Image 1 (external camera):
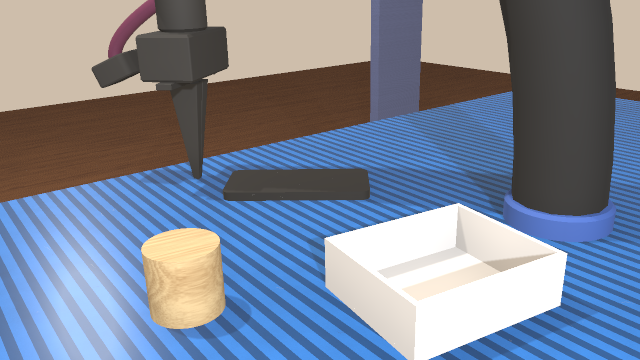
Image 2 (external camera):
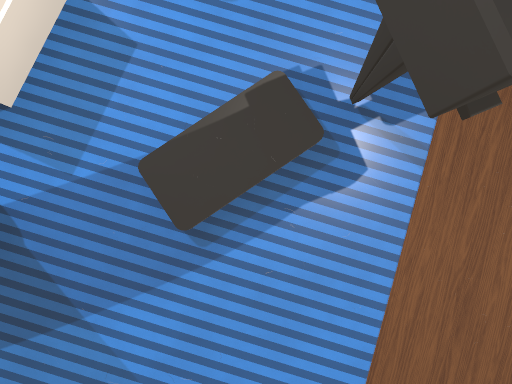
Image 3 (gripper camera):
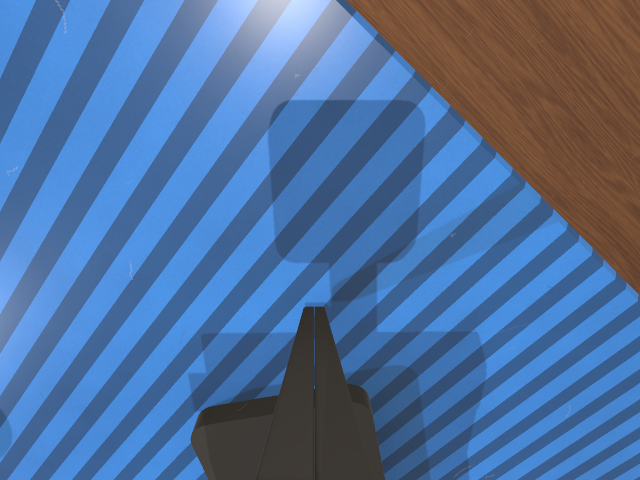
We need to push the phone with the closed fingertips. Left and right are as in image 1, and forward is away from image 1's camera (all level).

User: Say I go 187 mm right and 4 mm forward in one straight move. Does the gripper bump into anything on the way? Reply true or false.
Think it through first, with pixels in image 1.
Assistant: Path of the gripper's tip: (197, 177) to (371, 172)
Height above the table: 4 mm to 4 mm
After 33 mm, a finger hits the phone at (232, 172).
Answer: true
